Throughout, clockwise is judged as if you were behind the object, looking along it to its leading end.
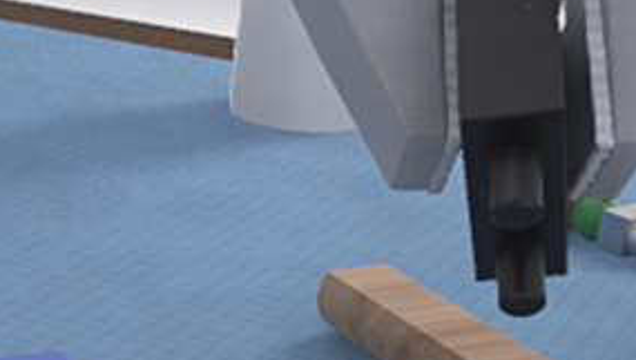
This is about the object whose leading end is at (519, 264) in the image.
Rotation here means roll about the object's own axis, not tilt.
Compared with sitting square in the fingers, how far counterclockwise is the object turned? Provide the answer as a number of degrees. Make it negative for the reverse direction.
-17
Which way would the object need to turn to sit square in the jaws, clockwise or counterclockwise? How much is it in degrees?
counterclockwise, 17°
